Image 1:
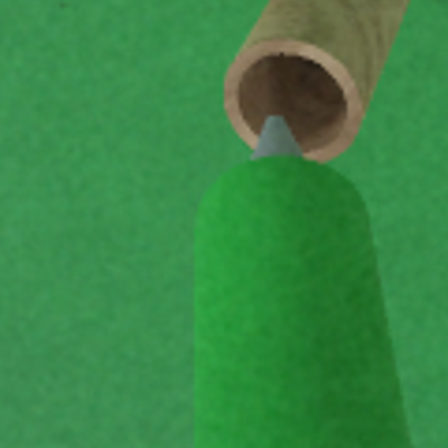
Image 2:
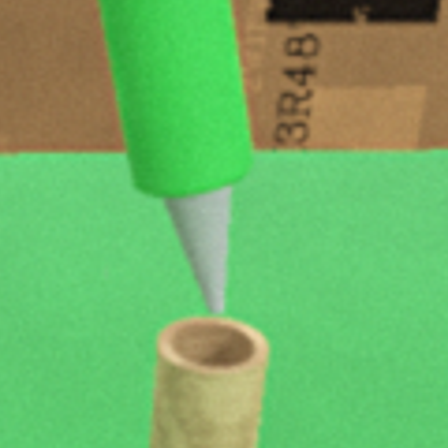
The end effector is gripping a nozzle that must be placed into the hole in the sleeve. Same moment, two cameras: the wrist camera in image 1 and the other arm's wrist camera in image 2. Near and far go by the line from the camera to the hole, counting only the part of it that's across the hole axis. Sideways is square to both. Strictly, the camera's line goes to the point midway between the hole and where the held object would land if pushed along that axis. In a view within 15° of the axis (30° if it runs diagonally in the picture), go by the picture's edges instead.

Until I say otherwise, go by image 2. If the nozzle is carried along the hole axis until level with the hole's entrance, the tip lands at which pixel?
[212, 347]

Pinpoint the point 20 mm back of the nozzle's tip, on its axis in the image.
[195, 186]

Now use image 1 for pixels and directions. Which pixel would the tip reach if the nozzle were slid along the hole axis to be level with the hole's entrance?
[288, 96]

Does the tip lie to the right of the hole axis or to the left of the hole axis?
Left

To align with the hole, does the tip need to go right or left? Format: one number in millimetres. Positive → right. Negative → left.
0.7

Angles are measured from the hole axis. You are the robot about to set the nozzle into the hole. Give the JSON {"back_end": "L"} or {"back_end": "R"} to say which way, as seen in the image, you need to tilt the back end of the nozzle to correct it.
{"back_end": "L"}

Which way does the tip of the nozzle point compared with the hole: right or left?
Left

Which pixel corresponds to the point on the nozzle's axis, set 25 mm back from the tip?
[284, 245]

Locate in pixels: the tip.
[275, 123]

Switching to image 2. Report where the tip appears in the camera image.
[216, 311]

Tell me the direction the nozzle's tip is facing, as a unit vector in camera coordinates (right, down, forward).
[0.19, 0.88, 0.44]

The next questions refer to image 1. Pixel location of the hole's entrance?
[291, 103]

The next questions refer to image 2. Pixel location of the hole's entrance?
[212, 344]

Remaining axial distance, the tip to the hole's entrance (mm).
6.5 mm

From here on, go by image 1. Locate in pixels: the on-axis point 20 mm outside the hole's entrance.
[249, 190]

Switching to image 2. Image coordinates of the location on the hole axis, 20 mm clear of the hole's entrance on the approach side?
[224, 229]
